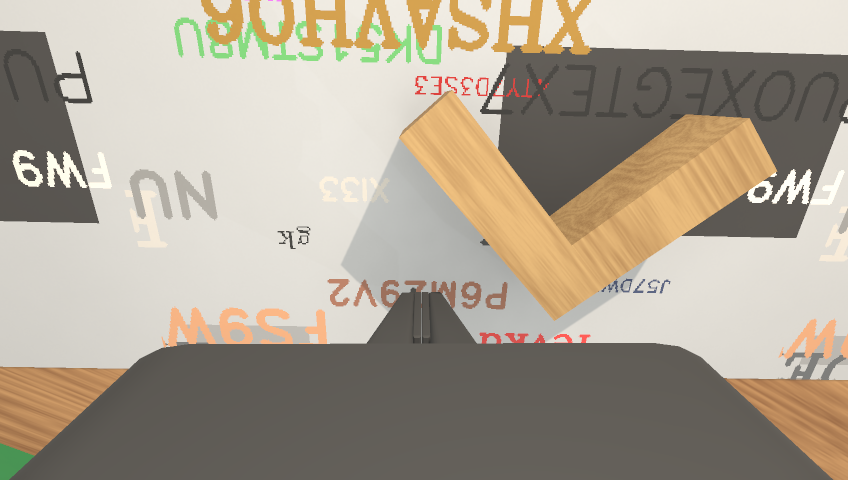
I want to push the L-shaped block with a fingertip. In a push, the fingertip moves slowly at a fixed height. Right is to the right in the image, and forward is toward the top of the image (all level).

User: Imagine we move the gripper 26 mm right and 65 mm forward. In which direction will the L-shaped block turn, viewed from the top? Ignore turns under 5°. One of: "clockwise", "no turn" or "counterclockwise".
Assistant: clockwise

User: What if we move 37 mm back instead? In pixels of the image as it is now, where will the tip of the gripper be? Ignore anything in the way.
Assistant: [421, 390]

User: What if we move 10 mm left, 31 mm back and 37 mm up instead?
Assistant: [389, 463]
